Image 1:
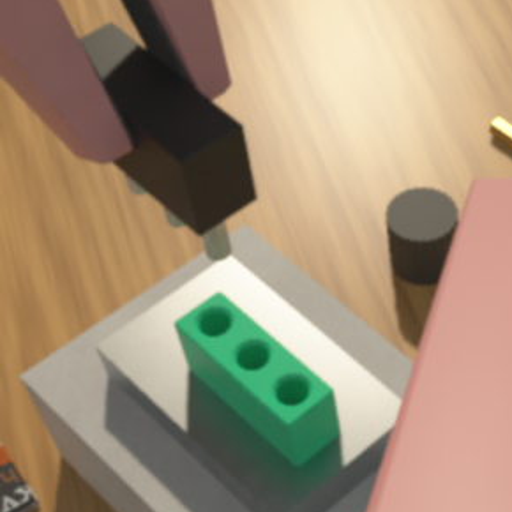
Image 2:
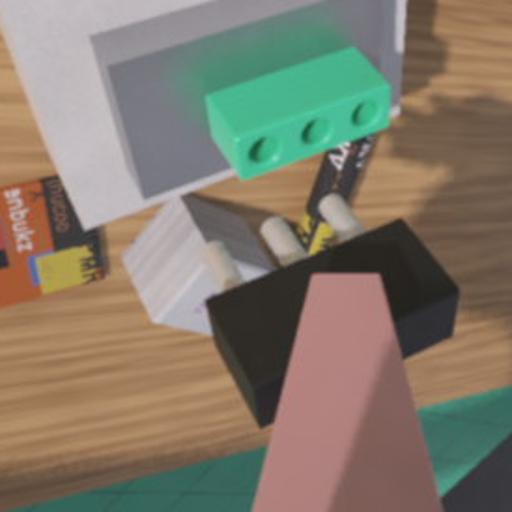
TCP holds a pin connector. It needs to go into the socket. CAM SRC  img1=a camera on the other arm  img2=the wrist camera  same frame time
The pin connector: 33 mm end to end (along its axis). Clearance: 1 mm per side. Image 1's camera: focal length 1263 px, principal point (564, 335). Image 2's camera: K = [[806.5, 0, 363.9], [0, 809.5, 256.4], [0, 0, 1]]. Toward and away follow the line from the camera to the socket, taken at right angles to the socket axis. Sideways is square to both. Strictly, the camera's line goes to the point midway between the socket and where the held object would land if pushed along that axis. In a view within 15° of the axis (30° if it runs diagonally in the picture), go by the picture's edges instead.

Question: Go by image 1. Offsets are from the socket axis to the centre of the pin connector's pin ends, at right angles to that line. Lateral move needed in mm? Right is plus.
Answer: 6.5 mm
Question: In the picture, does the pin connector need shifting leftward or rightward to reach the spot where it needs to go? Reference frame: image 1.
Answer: It needs shifting rightward.
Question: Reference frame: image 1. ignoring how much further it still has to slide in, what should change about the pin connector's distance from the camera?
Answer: make it closer
